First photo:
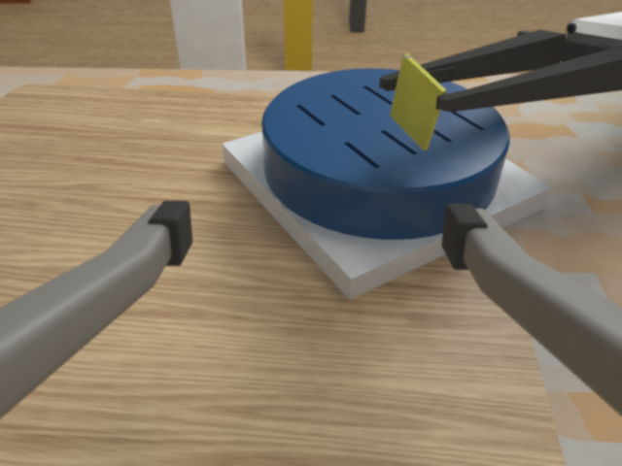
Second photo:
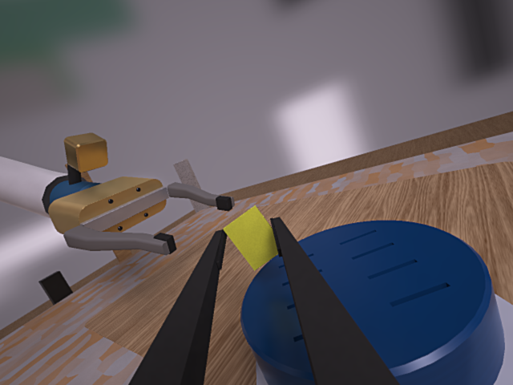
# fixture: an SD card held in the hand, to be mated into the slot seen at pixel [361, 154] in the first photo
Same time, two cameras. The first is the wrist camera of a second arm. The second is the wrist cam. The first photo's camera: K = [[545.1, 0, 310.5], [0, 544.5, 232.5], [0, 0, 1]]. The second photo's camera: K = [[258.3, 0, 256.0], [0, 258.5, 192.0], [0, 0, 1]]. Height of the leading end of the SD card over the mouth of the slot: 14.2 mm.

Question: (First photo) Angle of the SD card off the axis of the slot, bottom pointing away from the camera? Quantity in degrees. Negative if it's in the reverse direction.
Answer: 15
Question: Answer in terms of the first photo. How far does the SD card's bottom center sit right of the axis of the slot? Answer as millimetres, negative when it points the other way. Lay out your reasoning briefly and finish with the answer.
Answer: Bottom at (408, 132), slot at (361, 154)
Gap along the axis ≈ 14.2 mm
Pushed straight in, it lands at (404, 160)
Its miss has a component of 43.1 px right
Scale that way ≈ 2.26 px/mm
Offset = 43.1 / 2.26 = 19.1 mm
Answer: 19.1
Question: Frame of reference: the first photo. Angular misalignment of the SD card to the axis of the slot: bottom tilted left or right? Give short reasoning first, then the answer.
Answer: Bottom at (408, 132)
30 mm back along its center line: (423, 76)
If it were straight, that would be at (417, 64)
The difference has a component of 6.1 px right
At about 2.63 px/mm, that's 6.1 / 2.63 = 2.3 mm
Its rear end leans asin(2.3 / 30) = 4° that way, so its bottom points left
Answer: left
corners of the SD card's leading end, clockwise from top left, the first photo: (389, 115), (393, 113), (427, 149), (423, 151)
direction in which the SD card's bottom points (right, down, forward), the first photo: [-0.04, 0.56, 0.83]
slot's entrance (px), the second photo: (296, 260)
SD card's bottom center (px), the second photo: (270, 259)
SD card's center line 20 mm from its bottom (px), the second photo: (250, 232)
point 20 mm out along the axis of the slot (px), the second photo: (285, 234)
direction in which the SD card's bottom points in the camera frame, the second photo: [0.59, 0.80, 0.06]
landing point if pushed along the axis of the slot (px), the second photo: (279, 278)
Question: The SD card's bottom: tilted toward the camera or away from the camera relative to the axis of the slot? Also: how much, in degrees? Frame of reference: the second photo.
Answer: 8° toward
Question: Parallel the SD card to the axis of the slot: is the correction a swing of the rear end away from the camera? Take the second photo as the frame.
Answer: no
